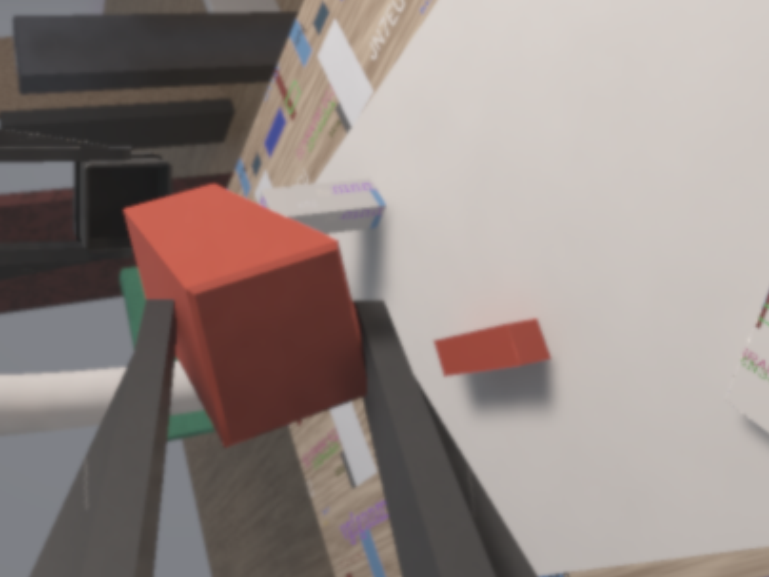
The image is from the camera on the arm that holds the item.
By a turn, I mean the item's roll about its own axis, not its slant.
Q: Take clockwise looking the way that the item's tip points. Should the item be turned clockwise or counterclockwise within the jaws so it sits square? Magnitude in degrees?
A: Clockwise, 14 degrees
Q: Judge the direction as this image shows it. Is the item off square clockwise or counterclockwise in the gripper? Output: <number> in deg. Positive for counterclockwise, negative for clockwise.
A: +14
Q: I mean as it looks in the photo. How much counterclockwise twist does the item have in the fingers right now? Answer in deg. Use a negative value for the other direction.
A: +14
